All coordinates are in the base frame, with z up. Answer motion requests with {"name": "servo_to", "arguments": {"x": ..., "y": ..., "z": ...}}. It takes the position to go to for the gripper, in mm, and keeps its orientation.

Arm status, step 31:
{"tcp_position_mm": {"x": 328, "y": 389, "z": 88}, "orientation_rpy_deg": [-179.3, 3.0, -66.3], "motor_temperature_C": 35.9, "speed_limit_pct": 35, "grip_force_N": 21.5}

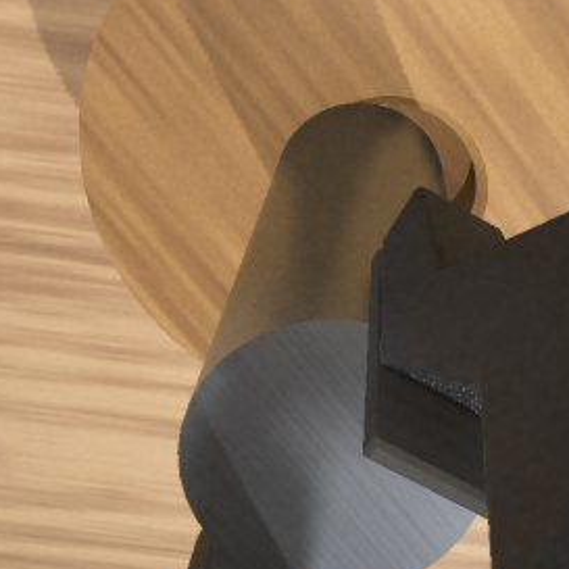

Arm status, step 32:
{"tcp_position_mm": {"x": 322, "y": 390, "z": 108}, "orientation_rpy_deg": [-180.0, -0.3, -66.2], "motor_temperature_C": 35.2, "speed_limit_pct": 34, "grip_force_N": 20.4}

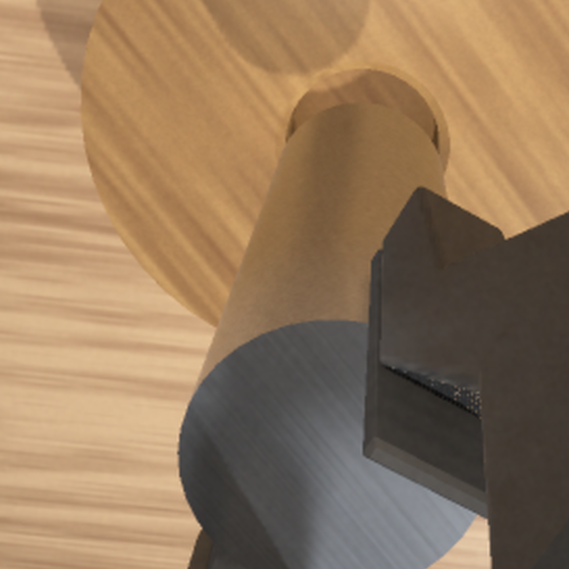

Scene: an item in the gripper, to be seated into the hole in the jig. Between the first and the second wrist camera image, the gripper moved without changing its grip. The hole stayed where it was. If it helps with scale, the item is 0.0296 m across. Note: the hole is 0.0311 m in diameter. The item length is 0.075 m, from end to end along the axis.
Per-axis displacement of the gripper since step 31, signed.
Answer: {"x": -6, "y": 1, "z": 20}
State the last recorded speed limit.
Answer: 34%
